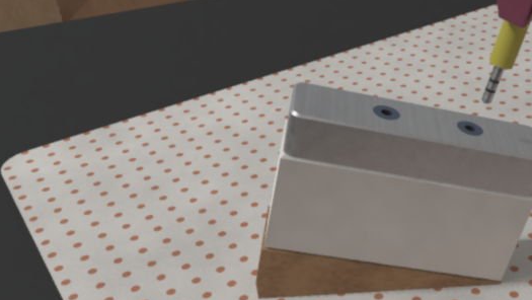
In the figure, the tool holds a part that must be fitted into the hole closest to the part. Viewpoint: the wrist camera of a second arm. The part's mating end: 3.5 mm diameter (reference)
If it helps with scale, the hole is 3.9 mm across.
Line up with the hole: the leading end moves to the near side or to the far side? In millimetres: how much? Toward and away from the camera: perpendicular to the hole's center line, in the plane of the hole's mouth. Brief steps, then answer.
Leading end at (485, 102), hole at (470, 128)
Gap along the axis ≈ 11.4 mm
Pushed straight in, it lands at (475, 131)
Its miss has a component of 1.1 px to the near side
Scale that way ≈ 1.33 px/mm
Offset = 1.1 / 1.33 = 0.8 mm
Final answer: 0.8 mm to the far side

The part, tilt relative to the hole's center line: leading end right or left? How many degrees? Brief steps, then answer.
Leading end at (485, 102)
20 mm back along its center line: (507, 46)
If it were straight, that would be at (505, 47)
The difference has a component of 1.6 px right
At about 3.17 px/mm, that's 1.6 / 3.17 = 0.5 mm
Its rear end leans asin(0.5 / 20) = 1° that way, so its leading end points left
Final answer: 1° left

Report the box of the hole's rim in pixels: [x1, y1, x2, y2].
[464, 125, 475, 131]

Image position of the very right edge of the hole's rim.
(475, 130)

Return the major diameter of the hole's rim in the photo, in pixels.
11

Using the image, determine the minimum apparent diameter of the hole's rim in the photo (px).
5

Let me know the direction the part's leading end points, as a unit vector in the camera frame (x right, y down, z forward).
[-0.28, 0.83, 0.48]

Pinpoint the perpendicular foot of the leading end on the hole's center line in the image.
(480, 99)
